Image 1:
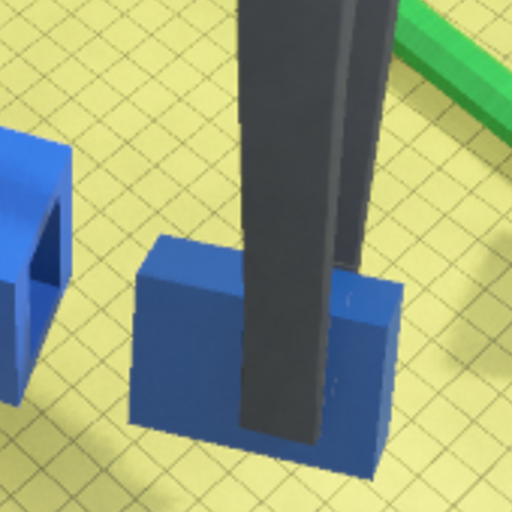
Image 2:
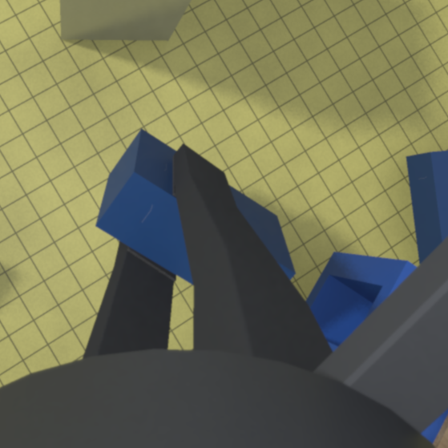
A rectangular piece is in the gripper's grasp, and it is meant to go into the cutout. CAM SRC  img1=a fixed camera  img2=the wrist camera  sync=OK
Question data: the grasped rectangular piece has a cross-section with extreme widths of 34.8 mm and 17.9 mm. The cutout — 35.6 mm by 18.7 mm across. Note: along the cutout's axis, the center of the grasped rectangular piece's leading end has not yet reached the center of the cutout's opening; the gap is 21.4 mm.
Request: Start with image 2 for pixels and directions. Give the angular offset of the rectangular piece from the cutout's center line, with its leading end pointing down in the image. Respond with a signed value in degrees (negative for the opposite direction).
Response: -1
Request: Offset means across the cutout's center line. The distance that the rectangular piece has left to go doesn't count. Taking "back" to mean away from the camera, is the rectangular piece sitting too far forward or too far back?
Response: too far back
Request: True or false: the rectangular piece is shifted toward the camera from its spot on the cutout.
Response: False
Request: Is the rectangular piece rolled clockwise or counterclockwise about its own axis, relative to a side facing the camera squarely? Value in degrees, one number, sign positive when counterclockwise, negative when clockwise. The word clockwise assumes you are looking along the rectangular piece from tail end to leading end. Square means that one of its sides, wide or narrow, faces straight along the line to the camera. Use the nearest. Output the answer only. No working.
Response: -21
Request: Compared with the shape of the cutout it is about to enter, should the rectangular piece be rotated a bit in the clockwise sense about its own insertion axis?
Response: No
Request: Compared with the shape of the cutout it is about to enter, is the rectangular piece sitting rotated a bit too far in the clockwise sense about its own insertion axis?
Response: Yes
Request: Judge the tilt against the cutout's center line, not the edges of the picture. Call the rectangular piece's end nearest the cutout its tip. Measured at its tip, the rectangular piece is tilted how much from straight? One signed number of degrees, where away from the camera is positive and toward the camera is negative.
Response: +6°
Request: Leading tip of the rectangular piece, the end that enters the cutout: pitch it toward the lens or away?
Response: Toward the lens
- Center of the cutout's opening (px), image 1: x=44, y=277
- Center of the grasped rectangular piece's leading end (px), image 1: x=143, y=328
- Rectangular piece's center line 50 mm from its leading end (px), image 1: x=388, y=381
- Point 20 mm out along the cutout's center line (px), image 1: x=138, y=306
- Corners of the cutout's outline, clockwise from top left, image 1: x=59, y=192, x=60, y=288, x=30, y=360, x=28, y=266
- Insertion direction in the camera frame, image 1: [-0.92, -0.23, 0.30]
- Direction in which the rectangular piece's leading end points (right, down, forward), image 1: [-0.92, -0.14, 0.36]
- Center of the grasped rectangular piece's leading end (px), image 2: x=266, y=265
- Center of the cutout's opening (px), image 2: x=337, y=308
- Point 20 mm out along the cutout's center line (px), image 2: x=278, y=270
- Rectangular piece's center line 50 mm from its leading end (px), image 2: x=120, y=173
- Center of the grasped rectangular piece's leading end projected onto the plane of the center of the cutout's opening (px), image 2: x=327, y=304
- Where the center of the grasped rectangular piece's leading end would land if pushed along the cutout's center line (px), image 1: x=44, y=297
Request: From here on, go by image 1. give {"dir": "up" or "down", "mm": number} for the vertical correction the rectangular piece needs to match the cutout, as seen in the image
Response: {"dir": "up", "mm": 3.9}
